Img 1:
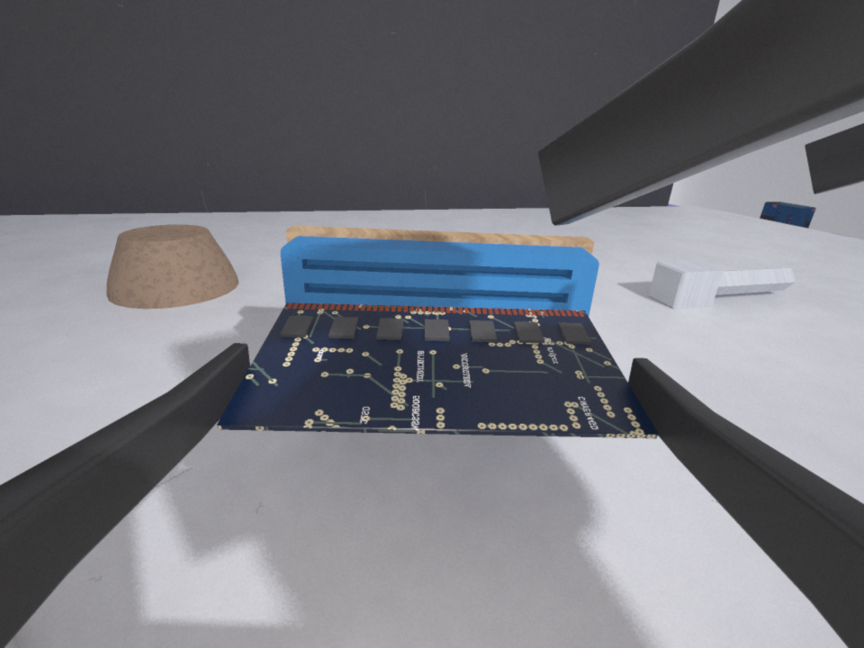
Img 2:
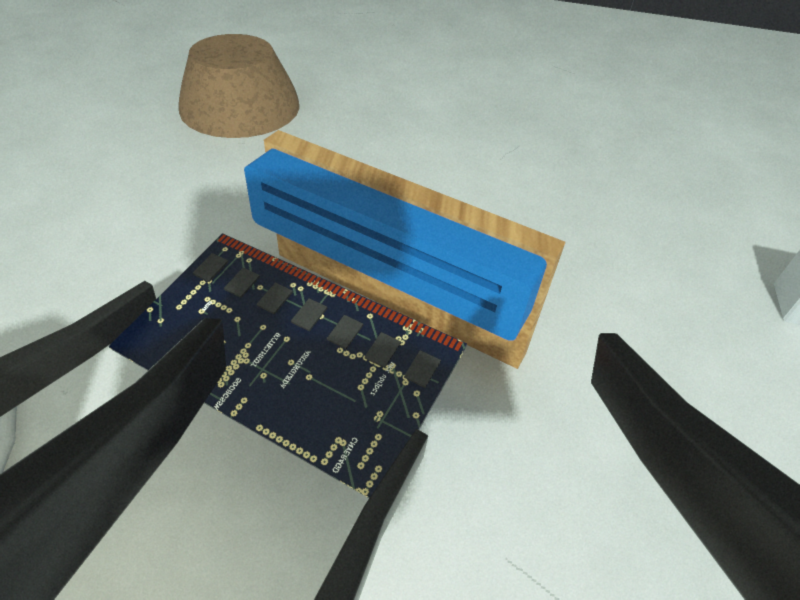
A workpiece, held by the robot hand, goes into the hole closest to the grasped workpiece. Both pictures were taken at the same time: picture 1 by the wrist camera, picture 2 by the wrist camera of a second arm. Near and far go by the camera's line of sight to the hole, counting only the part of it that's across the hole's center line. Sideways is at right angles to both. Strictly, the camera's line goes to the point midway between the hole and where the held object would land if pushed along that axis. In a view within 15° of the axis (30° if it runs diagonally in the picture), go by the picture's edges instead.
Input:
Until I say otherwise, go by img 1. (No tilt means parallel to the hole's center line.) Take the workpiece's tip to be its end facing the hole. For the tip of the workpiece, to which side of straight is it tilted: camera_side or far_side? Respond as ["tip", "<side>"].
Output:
["tip", "camera_side"]
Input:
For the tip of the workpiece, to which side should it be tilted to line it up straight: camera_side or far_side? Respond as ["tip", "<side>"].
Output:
["tip", "far_side"]
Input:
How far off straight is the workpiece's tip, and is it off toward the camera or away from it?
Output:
8°, toward the camera
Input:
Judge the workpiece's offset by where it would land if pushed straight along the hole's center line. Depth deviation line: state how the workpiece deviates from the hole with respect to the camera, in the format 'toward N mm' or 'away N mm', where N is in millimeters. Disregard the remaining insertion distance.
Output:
toward 3 mm
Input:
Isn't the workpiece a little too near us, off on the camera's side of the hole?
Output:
Yes
